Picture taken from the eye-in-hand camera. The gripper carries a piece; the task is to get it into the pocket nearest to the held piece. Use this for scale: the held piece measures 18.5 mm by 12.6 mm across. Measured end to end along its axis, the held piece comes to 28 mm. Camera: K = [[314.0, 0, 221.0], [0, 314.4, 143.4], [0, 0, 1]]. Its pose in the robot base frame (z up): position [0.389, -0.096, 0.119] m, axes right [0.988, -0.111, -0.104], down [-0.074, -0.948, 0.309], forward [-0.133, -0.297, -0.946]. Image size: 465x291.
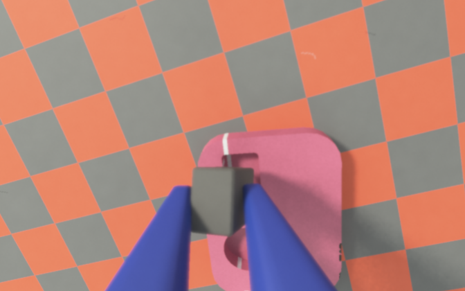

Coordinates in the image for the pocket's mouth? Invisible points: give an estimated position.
(241, 177)

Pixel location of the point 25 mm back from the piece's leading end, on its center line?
(214, 200)

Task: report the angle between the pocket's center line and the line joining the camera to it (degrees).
24°

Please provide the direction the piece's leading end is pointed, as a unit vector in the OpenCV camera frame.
[0.30, 0.06, 0.95]

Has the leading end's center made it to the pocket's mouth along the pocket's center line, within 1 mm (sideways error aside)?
No

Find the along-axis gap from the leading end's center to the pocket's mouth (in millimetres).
8.8 mm

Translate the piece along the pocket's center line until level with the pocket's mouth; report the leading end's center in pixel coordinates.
(237, 182)

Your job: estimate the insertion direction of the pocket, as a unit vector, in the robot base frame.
[0.00, 0.00, -1.00]

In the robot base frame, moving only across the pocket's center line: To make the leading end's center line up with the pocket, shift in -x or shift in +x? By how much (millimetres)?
+x, 1.8 mm

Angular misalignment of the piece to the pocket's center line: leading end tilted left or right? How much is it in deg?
Right, 14°

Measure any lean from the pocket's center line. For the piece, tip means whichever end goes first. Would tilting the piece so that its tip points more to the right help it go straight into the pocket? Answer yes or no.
no

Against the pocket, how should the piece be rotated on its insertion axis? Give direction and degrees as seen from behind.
Anticlockwise 4°

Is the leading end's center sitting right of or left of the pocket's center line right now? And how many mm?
Left, 1.4 mm

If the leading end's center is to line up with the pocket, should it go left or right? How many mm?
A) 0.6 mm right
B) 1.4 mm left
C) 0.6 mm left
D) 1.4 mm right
D

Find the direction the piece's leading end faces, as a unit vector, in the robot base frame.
[0.16, -0.38, -0.91]

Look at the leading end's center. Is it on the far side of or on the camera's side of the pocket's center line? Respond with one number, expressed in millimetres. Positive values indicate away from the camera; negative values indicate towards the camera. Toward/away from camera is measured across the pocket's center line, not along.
+2.2

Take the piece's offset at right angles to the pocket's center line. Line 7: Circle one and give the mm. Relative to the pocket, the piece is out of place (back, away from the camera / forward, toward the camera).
Back, away from the camera, 2.2 mm

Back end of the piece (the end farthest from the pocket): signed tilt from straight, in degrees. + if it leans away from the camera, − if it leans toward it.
-20°
